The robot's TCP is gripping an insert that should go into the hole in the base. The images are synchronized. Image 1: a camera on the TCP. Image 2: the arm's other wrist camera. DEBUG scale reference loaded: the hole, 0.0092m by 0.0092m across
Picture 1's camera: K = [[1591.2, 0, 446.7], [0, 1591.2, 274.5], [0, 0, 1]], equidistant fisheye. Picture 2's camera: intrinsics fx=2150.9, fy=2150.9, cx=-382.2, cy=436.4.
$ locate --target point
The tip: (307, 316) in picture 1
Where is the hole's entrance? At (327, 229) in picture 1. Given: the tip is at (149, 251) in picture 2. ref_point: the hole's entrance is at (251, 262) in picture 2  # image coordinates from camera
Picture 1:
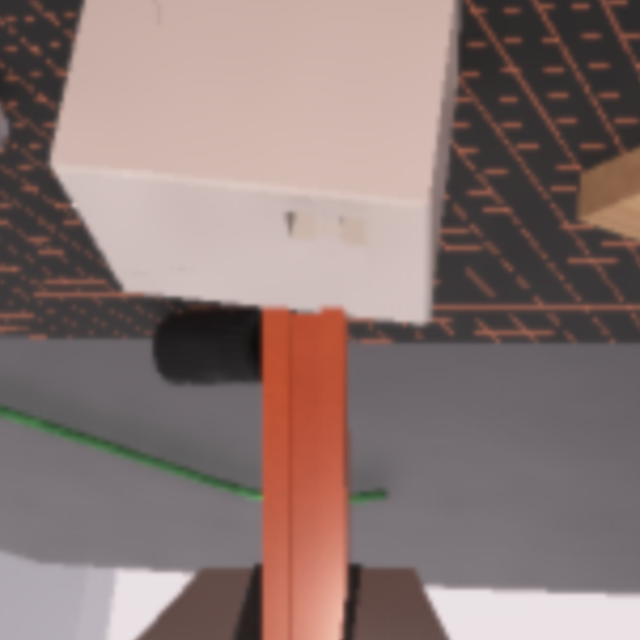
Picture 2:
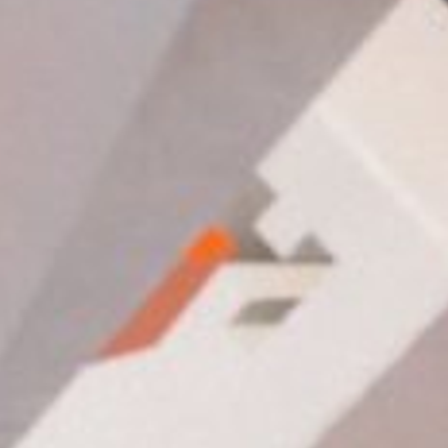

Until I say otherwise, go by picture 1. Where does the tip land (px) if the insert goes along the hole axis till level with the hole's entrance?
(319, 228)
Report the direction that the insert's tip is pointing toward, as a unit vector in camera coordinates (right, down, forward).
[-0.01, -0.97, 0.24]
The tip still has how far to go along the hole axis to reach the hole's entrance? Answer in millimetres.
11 mm
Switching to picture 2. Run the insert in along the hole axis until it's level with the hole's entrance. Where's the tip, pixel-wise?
(243, 252)
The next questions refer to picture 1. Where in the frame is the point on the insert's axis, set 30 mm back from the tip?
(306, 583)
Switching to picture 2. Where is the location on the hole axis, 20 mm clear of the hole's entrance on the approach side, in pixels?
(66, 260)
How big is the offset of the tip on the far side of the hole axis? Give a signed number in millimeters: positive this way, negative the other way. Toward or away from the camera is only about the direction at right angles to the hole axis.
+1
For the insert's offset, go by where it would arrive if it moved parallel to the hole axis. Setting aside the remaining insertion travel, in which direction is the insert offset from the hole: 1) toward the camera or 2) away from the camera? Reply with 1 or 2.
2
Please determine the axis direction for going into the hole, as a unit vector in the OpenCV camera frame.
[0.76, -0.05, 0.65]
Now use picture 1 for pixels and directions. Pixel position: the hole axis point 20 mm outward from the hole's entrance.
(303, 397)
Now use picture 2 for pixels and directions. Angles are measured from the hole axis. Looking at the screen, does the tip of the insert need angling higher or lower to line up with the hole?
Lower
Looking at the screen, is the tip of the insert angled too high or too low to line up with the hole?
Too high
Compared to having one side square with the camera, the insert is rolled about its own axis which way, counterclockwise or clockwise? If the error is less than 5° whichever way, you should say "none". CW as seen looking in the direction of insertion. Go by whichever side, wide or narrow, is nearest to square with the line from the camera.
Counterclockwise
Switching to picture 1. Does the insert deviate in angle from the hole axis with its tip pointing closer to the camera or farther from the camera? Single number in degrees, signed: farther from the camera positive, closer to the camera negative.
-3.8
